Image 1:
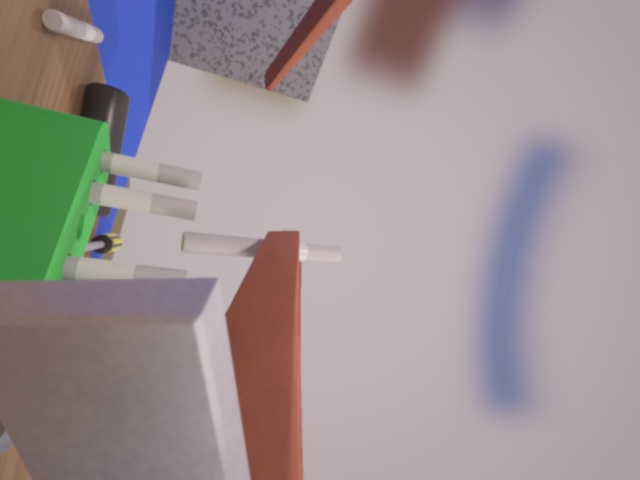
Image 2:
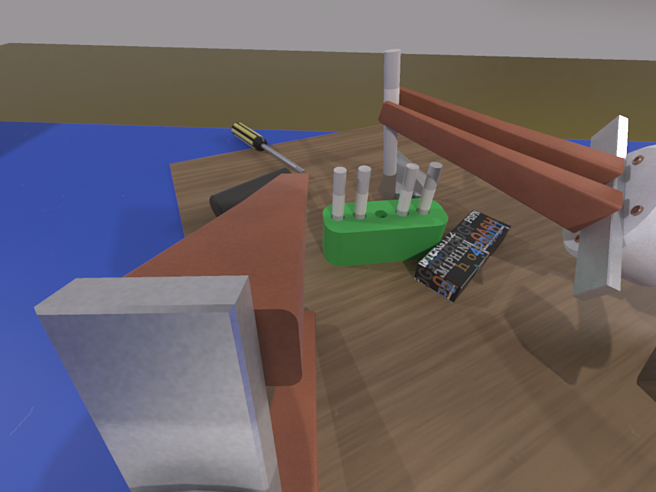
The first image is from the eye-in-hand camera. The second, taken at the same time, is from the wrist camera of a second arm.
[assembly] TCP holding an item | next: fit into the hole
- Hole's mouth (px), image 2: (381, 213)
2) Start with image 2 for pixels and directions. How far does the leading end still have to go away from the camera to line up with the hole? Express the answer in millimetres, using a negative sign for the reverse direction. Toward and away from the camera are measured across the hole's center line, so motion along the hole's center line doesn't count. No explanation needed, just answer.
1.5
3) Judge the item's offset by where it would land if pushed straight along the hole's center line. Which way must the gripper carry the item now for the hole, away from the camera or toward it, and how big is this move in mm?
Away from the camera, 1.5 mm.
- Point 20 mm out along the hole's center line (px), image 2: (384, 190)
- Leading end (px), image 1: (182, 241)
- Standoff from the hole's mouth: 34.7 mm
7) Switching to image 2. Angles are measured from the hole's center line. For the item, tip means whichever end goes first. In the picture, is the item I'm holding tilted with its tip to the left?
No
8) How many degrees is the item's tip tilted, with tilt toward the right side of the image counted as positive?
8°
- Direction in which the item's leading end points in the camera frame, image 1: [-0.88, -0.09, -0.46]
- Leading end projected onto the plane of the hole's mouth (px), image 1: (79, 226)
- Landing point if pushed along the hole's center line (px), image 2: (382, 215)
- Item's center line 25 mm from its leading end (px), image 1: (245, 247)
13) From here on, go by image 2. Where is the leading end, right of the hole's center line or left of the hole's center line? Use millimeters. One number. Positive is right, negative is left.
1.2
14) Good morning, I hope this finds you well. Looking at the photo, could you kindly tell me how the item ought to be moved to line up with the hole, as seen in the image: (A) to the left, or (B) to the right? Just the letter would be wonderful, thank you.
A
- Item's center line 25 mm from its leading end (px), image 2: (390, 135)
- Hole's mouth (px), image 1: (80, 227)
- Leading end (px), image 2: (389, 173)
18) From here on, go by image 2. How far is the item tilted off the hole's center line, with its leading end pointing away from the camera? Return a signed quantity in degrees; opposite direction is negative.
-1
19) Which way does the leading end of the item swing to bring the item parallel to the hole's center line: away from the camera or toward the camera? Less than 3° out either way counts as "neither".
neither
